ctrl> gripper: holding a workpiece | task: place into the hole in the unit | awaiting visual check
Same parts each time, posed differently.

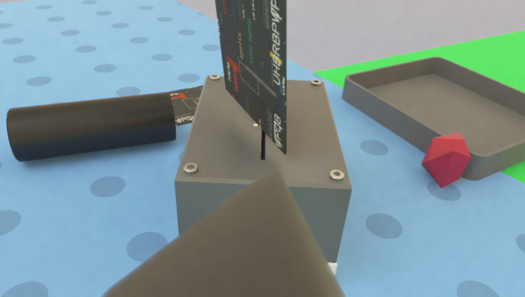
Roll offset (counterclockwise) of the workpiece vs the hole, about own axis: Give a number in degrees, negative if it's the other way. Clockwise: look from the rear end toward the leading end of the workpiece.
30

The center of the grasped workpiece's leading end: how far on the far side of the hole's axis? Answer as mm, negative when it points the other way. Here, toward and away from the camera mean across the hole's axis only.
-6

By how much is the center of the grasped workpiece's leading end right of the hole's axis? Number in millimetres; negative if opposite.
-5

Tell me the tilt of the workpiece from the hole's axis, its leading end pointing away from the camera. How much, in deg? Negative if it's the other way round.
10
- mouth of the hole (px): (263, 125)
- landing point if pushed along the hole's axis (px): (252, 131)
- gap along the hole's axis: 7 mm

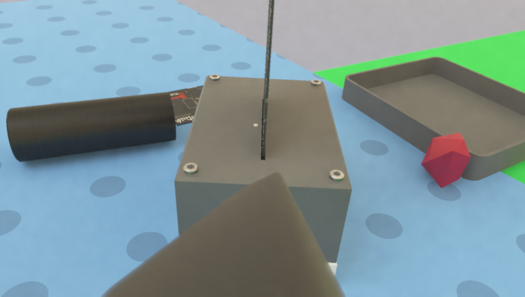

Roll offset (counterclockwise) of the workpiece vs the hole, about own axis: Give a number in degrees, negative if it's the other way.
0

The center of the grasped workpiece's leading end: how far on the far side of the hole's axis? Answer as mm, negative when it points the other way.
0

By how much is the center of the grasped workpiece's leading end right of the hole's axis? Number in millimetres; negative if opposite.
0

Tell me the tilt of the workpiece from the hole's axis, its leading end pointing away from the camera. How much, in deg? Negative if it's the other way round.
0
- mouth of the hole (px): (263, 125)
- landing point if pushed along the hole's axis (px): (263, 125)
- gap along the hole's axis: 1 mm

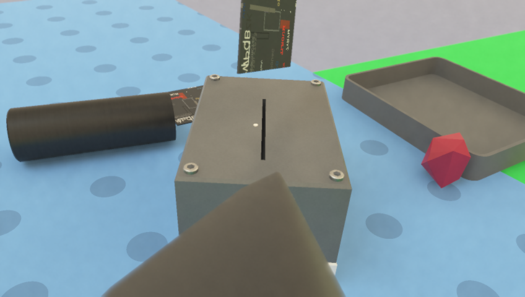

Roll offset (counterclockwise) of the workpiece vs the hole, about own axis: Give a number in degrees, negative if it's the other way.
-26

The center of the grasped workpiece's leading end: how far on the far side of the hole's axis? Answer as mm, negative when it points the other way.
9

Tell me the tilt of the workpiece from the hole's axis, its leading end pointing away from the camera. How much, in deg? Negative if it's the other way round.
-17
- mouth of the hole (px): (263, 125)
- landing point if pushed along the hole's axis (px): (264, 116)
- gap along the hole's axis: 24 mm

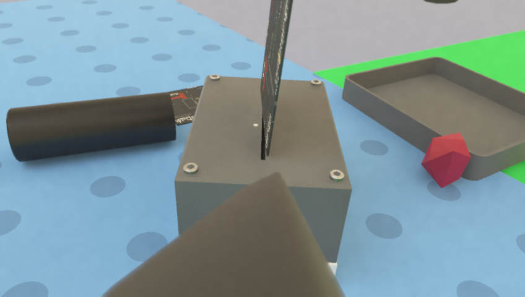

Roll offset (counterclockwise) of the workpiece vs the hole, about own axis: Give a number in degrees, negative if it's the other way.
4

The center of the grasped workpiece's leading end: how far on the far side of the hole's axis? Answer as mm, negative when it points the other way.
0

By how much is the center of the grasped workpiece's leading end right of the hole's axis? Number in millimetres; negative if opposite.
0

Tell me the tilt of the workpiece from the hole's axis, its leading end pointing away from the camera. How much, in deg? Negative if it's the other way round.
4
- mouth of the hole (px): (263, 125)
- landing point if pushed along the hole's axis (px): (263, 125)
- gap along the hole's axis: 4 mm

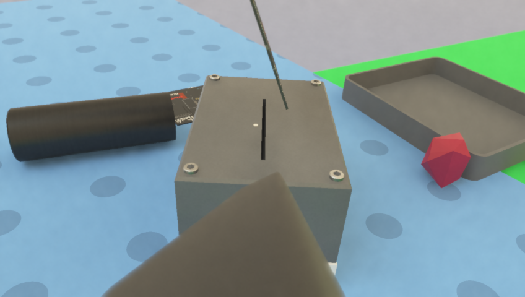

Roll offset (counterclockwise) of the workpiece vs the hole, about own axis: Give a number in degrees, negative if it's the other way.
5

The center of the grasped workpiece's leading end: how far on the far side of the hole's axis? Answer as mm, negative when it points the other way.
0

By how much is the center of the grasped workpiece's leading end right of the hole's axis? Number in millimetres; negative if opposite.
6

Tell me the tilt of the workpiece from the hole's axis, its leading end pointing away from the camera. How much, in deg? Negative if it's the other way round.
1
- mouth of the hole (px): (263, 125)
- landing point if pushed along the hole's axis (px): (275, 126)
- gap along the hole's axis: 23 mm

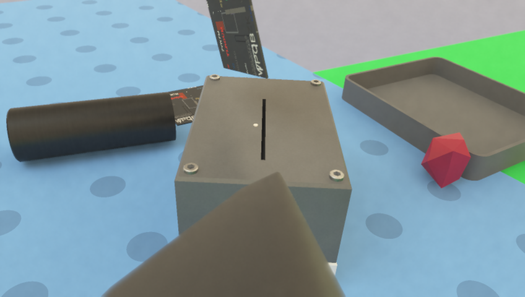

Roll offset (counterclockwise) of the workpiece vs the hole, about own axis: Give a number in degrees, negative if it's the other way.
25

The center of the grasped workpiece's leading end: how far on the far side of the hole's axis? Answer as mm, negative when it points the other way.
1

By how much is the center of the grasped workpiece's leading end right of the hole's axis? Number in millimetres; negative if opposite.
-10

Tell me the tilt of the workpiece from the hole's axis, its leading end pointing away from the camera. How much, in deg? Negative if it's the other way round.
-13
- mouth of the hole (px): (263, 125)
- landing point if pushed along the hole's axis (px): (241, 123)
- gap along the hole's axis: 25 mm

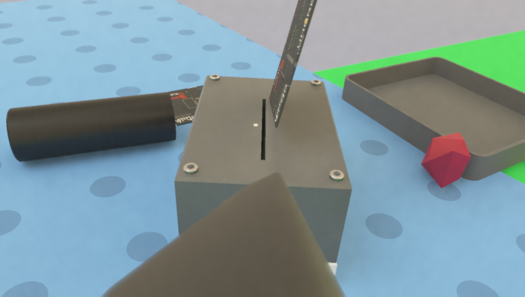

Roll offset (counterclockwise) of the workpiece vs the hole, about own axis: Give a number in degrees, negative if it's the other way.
0

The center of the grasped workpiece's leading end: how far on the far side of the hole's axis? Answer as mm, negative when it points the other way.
1

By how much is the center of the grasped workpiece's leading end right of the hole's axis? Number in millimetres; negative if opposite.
4

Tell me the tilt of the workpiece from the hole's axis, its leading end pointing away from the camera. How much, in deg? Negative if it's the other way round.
-16
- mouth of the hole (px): (263, 125)
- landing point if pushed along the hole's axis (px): (271, 125)
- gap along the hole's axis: 7 mm

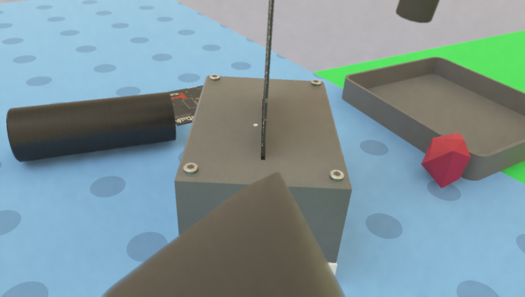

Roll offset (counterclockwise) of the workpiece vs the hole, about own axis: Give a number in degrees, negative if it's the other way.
0

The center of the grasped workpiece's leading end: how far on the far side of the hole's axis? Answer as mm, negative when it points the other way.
0

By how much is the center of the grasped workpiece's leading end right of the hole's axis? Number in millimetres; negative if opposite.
0

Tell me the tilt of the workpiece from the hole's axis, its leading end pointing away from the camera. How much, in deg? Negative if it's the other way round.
0
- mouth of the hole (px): (263, 125)
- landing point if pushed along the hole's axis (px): (263, 125)
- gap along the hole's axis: 1 mm
